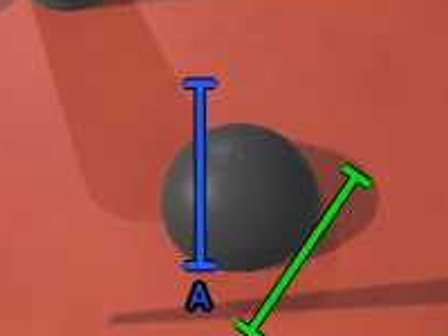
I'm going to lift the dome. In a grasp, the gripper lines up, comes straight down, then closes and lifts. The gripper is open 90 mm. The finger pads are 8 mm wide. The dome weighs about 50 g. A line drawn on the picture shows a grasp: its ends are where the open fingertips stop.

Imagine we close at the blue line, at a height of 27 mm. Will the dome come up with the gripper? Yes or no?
No
